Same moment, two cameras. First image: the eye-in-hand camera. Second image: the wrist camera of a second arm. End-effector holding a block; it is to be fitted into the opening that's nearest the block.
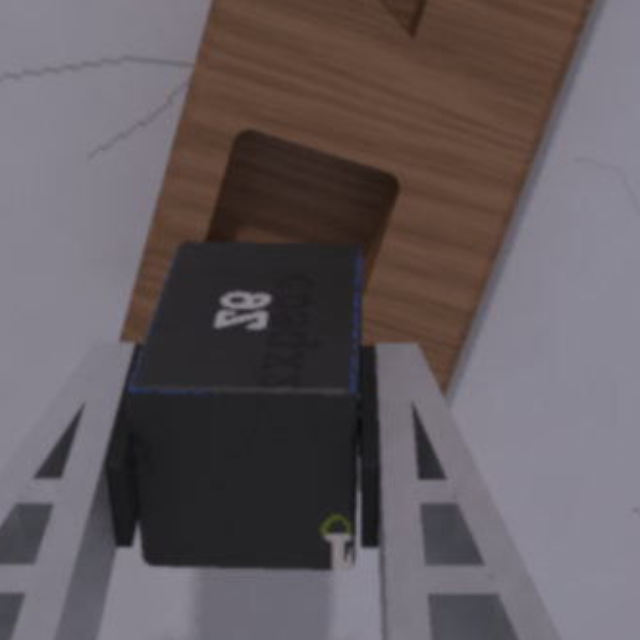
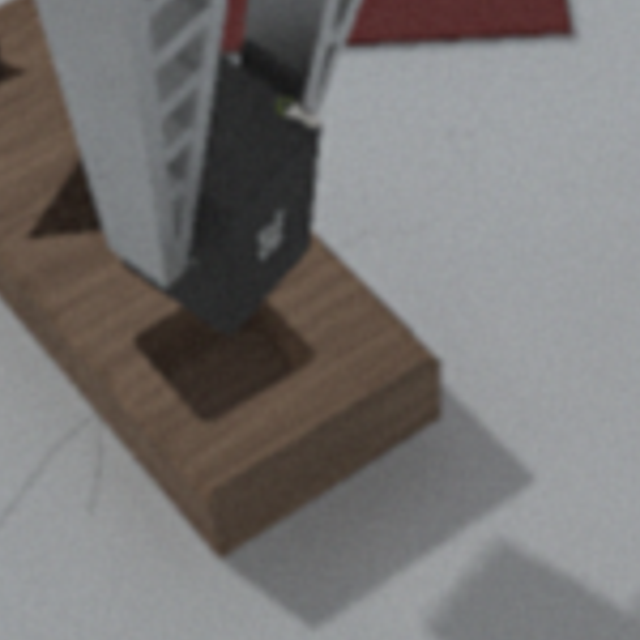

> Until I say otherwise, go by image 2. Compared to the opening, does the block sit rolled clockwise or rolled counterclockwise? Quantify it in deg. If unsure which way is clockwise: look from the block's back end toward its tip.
Counterclockwise, 18°
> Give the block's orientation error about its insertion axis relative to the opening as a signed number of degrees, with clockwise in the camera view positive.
-18°
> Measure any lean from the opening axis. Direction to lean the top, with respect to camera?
Away from the camera.
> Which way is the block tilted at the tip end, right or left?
Left
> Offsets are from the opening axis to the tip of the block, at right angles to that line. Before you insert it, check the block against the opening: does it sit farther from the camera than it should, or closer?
Closer
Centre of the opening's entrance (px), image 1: x=296, y=231
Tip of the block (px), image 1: x=271, y=323
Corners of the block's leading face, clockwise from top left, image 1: x=175, y=239, x=362, y=242, x=361, y=401, x=187, y=398
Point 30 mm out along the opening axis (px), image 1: x=288, y=300
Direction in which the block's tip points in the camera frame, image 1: [0.03, -0.50, 0.87]
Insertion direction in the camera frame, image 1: [-0.01, -0.36, 0.93]
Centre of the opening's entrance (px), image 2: x=223, y=347
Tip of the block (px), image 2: x=217, y=256
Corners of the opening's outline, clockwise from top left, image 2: x=127, y=338, x=241, y=272, x=320, y=357, x=205, y=427
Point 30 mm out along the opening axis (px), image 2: x=206, y=230
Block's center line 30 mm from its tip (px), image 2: x=218, y=137
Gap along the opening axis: 28.1 mm
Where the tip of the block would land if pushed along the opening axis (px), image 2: x=233, y=365
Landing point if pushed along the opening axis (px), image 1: x=281, y=256
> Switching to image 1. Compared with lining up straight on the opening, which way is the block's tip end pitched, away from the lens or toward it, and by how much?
Toward the lens, 9°
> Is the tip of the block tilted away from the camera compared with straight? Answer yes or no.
no
